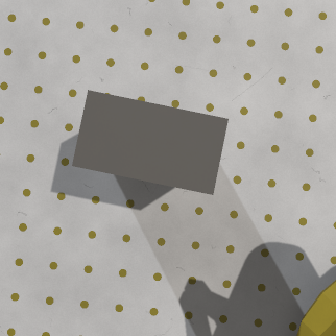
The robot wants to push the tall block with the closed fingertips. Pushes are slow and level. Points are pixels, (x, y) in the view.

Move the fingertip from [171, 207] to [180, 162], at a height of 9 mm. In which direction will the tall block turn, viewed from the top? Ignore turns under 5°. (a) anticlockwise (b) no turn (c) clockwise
a
